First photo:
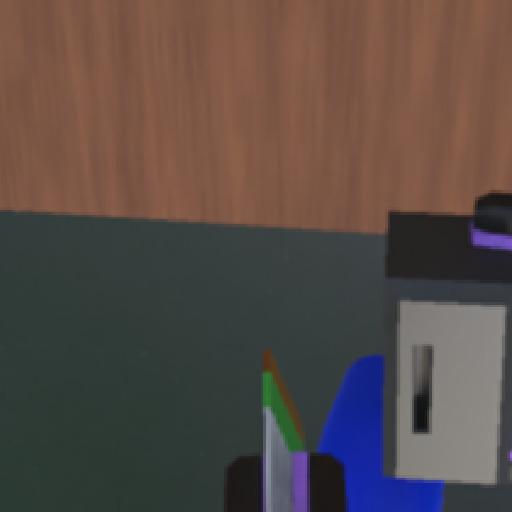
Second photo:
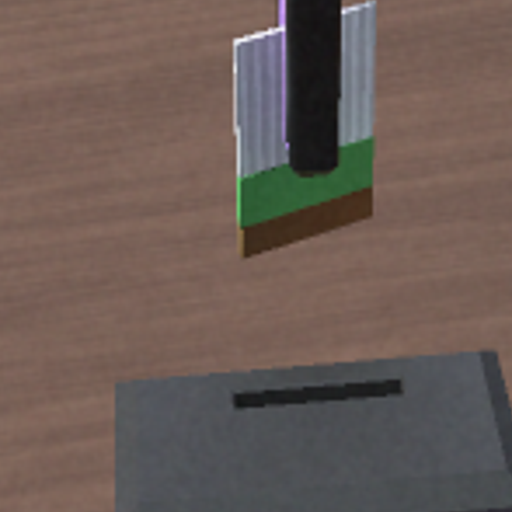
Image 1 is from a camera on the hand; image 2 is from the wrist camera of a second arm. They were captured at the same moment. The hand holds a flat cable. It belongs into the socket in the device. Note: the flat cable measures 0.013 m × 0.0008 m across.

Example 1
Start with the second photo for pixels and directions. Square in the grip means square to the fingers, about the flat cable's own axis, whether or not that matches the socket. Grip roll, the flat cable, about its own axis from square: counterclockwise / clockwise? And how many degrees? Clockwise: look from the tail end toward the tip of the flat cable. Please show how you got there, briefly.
Across its tip, its midline runs from [240, 256] to [370, 214]
Square in the fingers, that would run from [235, 240] to [376, 230]
So it's rolled about 18° counterclockwise
=> 18° counterclockwise

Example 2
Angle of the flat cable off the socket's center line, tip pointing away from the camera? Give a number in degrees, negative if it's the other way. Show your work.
If it were straight, the flat cable would be seen about 50° from end-on
It's seen about 43° from end-on
Its tail end leans 50 - 43 = 7° toward the camera, so its tip points away from the camera
=> 7

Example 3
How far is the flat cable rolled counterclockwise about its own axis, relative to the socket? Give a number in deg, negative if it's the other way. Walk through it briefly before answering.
Across its tip, its midline runs from [240, 256] to [370, 214]
Matched to the socket, that would run from [235, 240] to [376, 230]
So it's rolled about 18° counterclockwise
=> 18

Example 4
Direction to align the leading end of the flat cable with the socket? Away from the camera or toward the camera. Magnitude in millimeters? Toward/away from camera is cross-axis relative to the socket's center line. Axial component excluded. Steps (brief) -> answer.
The second photo: tip at [306, 235], socket at [319, 391]
The first photo: tip at [283, 387], socket at [422, 390]
Let g be the gap along the axis, d the offset away from the second photo's camera, and s the offset to the right in the second photo
s ≈ -0.8 mm
In the second photo it looks 13.5 mm out along the axis: 0.72 g + 0.69 d = 13.5
In the first photo it looks -17.8 mm across the axis (right is positive): -1.0 d + 0.09 s = -17.8
Solving: g = 1.8 mm, d = 17.7 mm
=> 17.7 mm toward

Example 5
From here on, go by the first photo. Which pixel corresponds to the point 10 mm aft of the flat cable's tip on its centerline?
[284, 446]

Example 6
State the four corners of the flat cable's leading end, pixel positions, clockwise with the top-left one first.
[263, 350], [269, 348], [302, 423], [296, 425]

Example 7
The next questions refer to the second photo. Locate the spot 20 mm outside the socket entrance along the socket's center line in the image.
[314, 197]

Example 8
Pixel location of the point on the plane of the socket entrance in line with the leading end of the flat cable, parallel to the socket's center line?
[306, 248]

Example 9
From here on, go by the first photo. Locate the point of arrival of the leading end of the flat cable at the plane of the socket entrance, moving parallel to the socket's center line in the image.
[284, 379]
